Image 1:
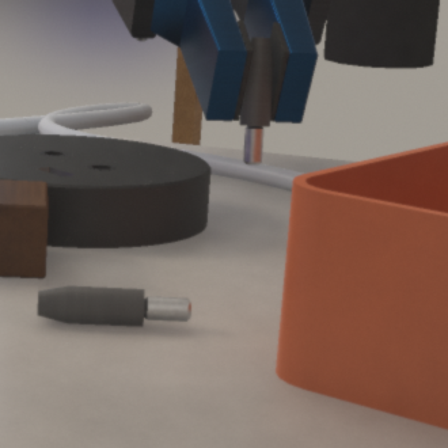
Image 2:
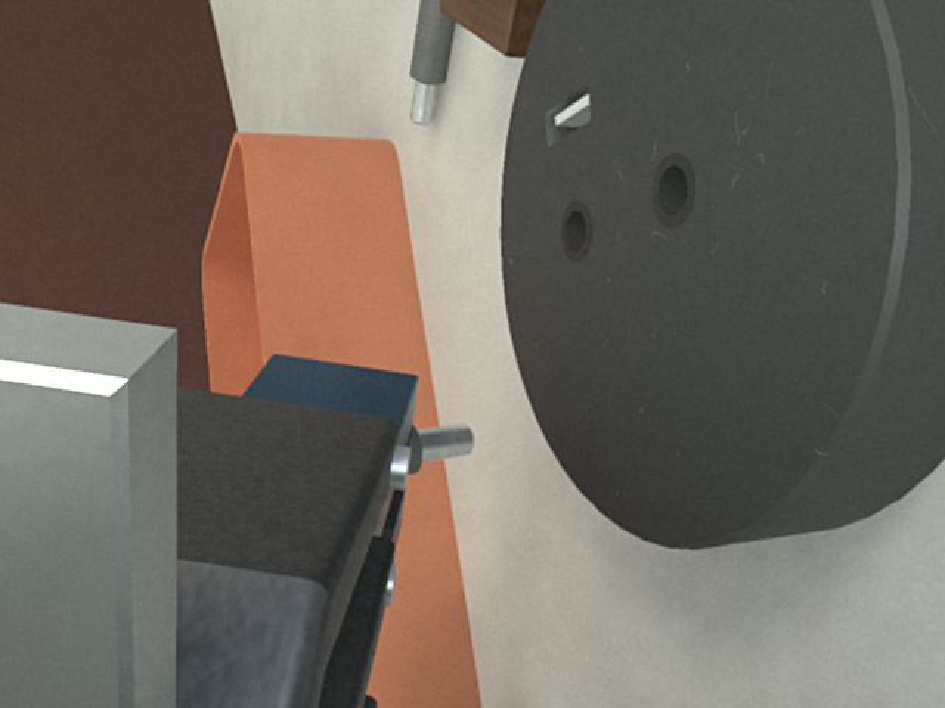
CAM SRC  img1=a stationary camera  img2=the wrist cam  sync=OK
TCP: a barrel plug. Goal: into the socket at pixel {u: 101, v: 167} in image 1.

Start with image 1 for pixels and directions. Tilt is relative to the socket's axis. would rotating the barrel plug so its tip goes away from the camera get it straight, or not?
yes
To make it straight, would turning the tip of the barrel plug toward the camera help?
No
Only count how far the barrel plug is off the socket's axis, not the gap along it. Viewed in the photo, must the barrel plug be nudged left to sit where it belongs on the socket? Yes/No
Yes
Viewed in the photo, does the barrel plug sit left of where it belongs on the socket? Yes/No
No
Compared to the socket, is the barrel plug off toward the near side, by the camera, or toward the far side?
Toward the near side, 6.0 mm.
